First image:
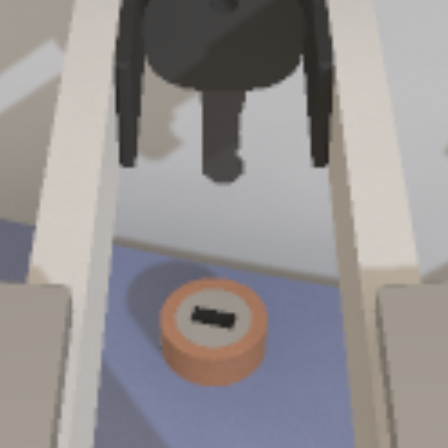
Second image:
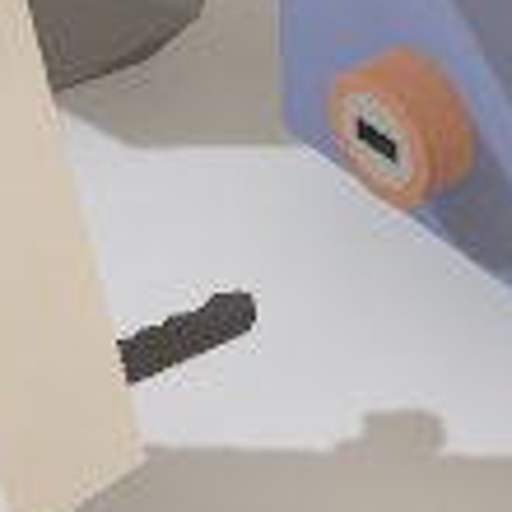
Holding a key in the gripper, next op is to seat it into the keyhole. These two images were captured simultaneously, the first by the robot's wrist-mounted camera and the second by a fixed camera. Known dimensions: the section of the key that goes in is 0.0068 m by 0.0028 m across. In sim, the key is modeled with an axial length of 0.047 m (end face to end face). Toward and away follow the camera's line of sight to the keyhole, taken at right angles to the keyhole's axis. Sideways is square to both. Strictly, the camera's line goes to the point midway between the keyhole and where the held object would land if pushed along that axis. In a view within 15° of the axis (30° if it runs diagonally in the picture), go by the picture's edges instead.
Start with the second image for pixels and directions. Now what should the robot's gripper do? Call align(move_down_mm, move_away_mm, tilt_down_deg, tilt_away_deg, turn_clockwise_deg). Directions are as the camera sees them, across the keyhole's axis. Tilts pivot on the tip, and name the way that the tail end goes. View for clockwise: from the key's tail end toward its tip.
align(-9.1, -8.2, 6, 4, 14)
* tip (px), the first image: [223, 178]
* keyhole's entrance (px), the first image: [213, 317]
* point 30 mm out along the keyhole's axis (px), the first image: [212, 198]
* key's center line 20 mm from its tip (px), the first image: [223, 98]
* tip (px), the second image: [249, 304]
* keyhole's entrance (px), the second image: [376, 140]
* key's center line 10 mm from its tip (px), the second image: [183, 333]
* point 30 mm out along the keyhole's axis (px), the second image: [187, 249]
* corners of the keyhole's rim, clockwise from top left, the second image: [356, 114], [397, 143], [397, 165], [356, 136]
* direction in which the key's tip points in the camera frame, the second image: [0.79, -0.22, 0.57]
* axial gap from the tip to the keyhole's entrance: 22.1 mm
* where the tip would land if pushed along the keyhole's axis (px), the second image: [384, 223]
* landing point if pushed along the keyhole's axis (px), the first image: [223, 264]

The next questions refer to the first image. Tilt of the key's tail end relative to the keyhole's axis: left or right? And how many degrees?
right, 0.1°
